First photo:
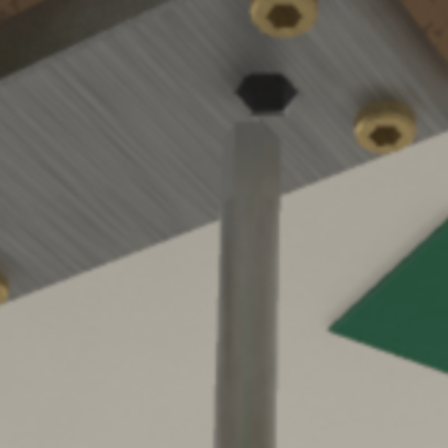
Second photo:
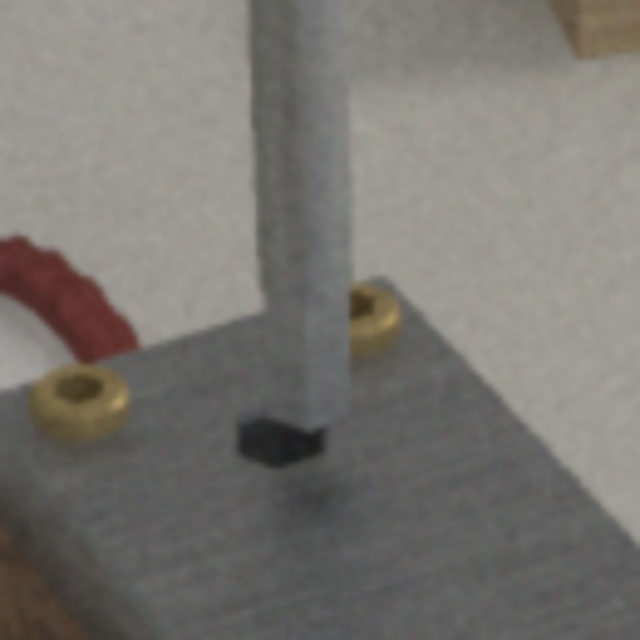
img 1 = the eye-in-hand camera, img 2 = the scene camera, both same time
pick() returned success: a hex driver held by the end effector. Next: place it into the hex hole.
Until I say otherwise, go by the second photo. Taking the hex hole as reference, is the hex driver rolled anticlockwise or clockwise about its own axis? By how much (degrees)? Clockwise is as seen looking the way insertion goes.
Anticlockwise, 2°

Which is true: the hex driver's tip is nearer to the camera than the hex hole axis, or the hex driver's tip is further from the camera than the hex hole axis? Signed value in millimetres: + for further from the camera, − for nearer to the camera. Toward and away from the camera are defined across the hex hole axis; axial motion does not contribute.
-1.8

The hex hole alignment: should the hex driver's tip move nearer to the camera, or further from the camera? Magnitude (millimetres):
Further, 1.8 mm
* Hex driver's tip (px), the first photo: (252, 136)
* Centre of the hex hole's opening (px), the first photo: (266, 95)
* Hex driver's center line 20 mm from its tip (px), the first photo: (248, 292)
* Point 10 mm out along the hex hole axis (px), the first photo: (265, 171)
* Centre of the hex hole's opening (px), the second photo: (278, 436)
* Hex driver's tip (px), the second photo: (309, 407)
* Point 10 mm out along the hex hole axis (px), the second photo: (274, 312)
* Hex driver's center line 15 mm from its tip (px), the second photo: (303, 217)
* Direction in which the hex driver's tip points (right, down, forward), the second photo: [0.02, 0.82, 0.57]
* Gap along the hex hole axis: 3.5 mm
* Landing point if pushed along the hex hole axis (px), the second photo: (311, 450)
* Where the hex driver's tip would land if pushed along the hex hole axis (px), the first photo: (252, 110)
